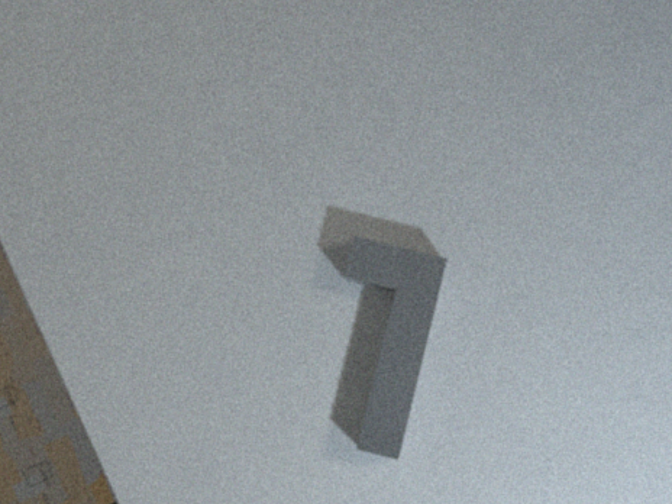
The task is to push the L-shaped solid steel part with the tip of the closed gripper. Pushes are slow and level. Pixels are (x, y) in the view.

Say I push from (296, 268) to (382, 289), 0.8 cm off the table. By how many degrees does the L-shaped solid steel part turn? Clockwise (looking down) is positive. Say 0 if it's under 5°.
19
